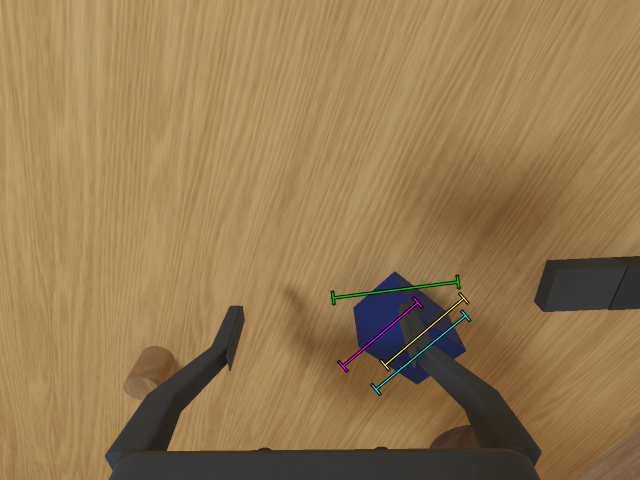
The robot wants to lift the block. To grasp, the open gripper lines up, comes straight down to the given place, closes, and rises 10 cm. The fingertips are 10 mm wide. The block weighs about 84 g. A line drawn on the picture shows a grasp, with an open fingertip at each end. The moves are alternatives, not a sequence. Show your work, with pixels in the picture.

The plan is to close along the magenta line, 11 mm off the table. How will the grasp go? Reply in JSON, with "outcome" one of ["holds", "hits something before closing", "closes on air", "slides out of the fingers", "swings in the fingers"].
Open fingertips: [342, 366] and [417, 302]
Way in: a finger hits the block at [424, 326].
Answer: {"outcome": "hits something before closing"}

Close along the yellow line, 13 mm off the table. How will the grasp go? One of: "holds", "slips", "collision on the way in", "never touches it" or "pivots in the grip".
Open fingertips: [384, 365] and [463, 298]
Way in: clear.
The fingers overlap it by 26 mm from their tips.
Width at the pads: 43 mm
Once gripped, the pads press on it head-on.
Weight: about 84 g
Center of mass: [405, 327], 19 mm horizontally from the middle of where it's gripped
The pads can hold that.
Answer: holds
